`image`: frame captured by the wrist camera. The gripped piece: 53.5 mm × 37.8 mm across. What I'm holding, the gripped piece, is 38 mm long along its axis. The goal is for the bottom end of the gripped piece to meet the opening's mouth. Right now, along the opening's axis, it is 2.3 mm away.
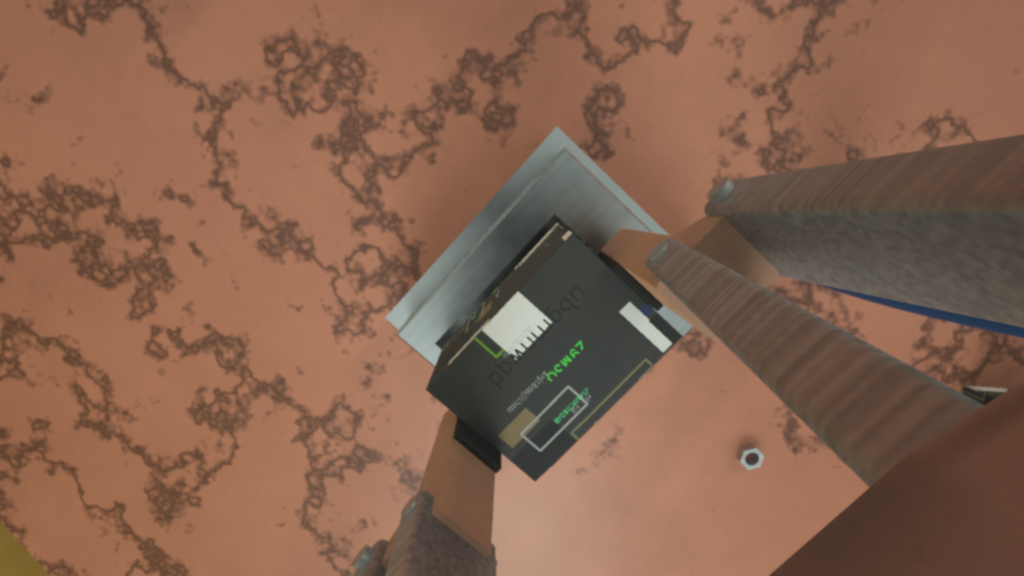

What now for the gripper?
It's lined up and straight, so push it straight in.
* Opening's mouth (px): x=540, y=322
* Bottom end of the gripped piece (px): x=542, y=324
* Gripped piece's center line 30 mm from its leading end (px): x=550, y=352
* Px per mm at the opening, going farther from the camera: 3.0
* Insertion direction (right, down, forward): [0.00, -0.18, 0.98]
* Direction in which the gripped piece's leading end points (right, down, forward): [0.00, -0.18, 0.98]
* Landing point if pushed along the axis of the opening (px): x=541, y=322
